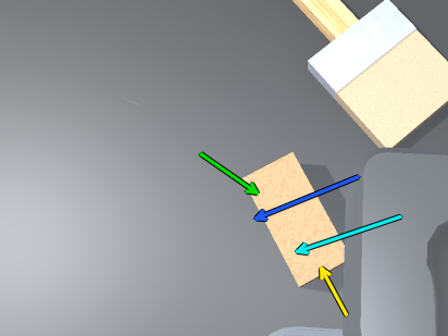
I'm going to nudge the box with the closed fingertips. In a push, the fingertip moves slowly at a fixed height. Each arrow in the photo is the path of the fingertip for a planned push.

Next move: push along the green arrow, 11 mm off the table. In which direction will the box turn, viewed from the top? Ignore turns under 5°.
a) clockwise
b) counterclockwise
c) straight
c
